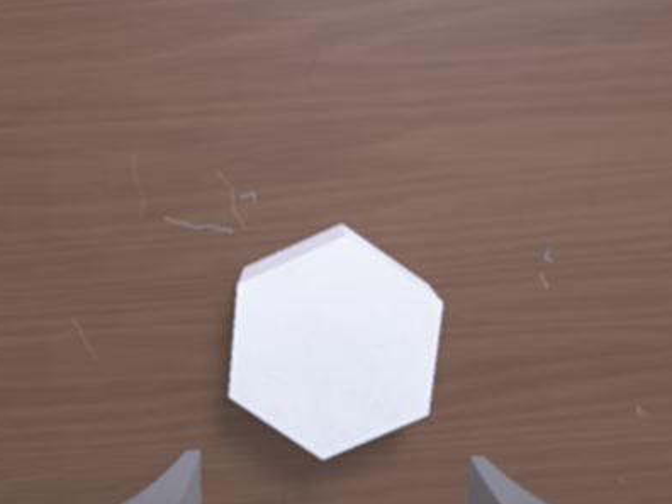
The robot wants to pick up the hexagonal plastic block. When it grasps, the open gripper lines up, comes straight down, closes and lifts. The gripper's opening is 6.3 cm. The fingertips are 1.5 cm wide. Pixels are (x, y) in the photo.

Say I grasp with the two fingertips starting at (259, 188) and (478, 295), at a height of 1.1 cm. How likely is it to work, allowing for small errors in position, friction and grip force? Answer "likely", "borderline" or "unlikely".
borderline
